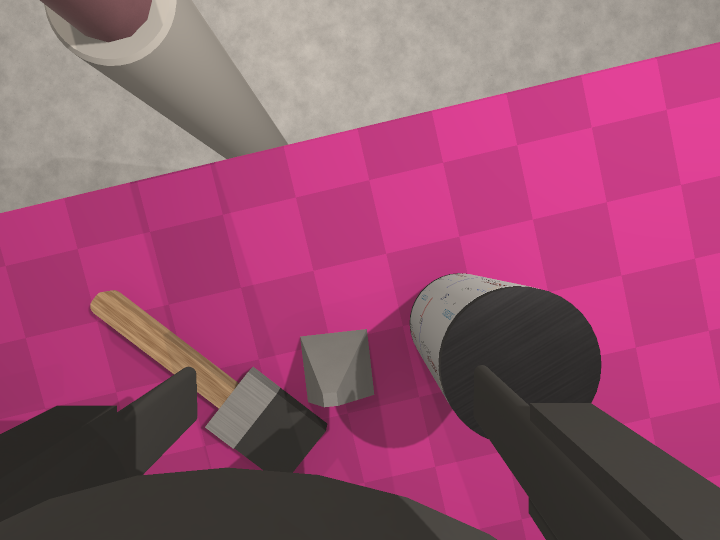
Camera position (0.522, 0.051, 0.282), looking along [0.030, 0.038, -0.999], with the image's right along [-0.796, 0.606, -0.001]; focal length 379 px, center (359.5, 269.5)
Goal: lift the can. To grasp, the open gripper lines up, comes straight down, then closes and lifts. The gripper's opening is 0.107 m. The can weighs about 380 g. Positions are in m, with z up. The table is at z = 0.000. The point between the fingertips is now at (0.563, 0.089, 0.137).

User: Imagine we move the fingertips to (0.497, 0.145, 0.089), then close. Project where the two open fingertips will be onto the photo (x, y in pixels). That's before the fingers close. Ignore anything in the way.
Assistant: (405, 367) and (613, 366)

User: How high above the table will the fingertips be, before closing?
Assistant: 0.089 m

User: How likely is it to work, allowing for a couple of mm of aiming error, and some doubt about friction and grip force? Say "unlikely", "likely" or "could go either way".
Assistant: likely
